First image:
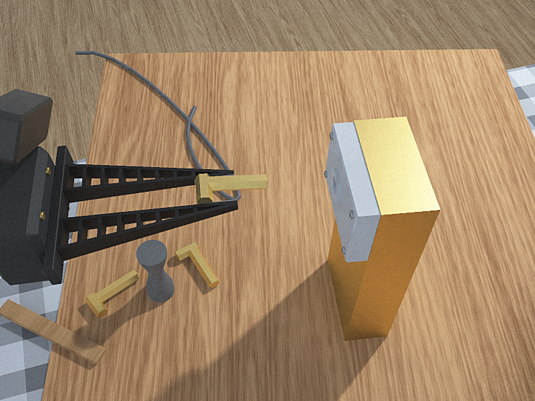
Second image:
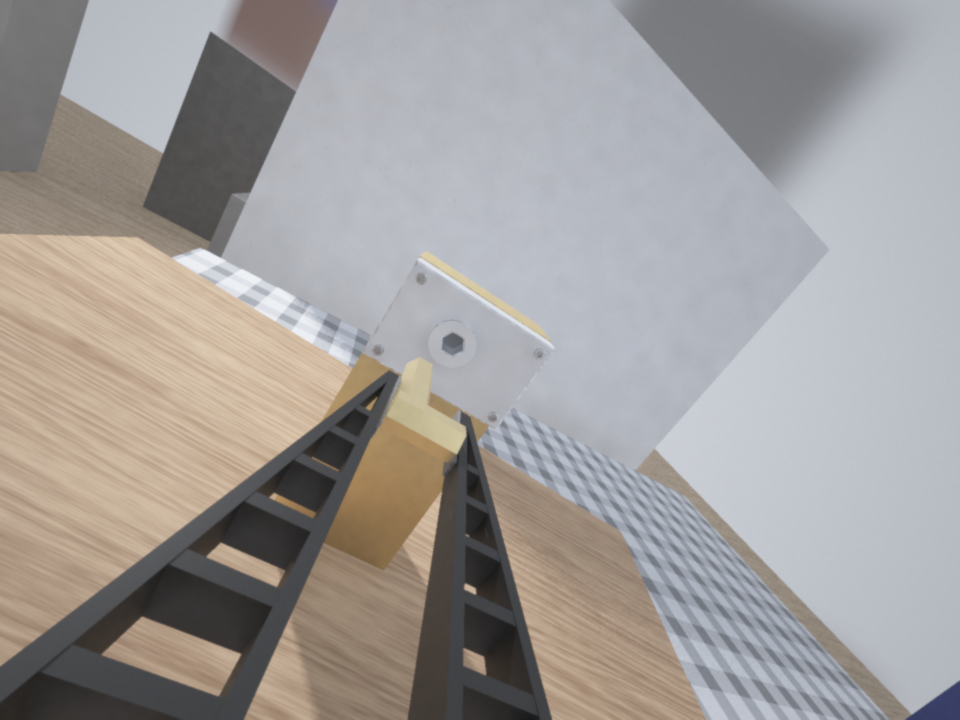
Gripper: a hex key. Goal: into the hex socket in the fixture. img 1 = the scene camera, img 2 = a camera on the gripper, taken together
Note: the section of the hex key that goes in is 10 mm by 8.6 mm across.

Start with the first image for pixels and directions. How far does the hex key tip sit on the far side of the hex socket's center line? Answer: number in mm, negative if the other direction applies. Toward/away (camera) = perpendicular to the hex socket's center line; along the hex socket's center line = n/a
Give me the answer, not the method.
8.6

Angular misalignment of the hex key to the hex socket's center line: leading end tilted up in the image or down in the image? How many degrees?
down, 2°

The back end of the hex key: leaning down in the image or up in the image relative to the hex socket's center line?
up

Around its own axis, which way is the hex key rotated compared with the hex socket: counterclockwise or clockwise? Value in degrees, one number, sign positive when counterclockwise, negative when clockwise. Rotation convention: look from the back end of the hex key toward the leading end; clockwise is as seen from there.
0

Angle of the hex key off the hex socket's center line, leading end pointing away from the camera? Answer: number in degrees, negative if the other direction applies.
3

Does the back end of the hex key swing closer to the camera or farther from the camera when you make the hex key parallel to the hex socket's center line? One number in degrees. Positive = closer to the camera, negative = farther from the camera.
-3
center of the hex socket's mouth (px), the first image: (333, 185)
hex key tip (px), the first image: (266, 181)
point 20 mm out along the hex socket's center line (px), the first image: (302, 188)
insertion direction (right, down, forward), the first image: [0.99, -0.08, 0.08]
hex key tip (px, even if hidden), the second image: (419, 370)
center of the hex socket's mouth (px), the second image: (452, 344)
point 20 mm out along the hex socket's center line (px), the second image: (451, 358)
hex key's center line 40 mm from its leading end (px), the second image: (407, 417)
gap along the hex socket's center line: 40.9 mm
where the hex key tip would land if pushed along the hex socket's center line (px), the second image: (429, 338)
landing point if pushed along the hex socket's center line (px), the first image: (330, 176)

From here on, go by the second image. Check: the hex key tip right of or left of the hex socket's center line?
left

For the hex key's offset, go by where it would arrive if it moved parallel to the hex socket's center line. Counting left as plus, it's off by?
10.3 mm

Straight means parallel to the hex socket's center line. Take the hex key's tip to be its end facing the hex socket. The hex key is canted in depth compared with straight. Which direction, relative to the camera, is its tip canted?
Away from the camera

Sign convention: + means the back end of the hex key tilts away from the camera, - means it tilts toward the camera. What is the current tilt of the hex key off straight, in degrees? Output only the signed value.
-4

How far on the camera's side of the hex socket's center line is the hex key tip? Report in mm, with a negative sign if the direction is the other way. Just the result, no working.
0.6
